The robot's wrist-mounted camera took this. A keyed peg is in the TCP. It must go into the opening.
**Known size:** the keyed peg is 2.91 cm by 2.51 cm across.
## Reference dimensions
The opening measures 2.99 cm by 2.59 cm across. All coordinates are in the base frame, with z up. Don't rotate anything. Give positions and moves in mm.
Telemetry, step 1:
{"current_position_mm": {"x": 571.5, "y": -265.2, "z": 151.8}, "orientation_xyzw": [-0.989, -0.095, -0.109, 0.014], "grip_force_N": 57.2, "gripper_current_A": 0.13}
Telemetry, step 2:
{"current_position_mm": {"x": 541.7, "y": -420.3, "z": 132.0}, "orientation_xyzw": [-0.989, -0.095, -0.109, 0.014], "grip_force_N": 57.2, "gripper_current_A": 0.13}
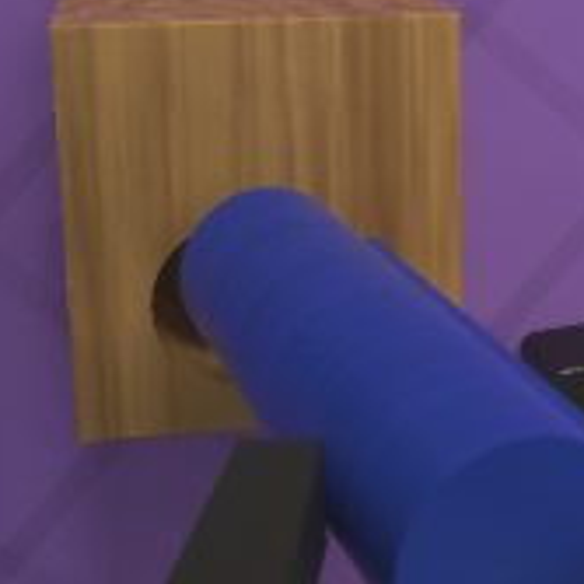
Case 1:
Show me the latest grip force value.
57.2 N
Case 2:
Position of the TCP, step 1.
{"x": 571.5, "y": -265.2, "z": 151.8}
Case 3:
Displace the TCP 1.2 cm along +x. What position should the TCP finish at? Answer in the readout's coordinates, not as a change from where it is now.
{"x": 553.7, "y": -420.3, "z": 132.0}
